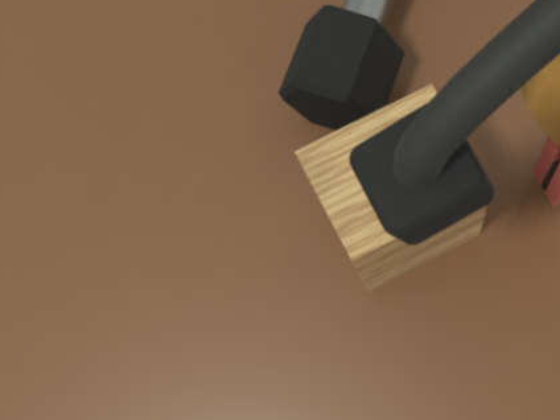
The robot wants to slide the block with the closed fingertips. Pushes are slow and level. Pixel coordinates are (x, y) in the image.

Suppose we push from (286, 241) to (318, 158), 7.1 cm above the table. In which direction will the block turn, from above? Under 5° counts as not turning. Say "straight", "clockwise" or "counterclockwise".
clockwise
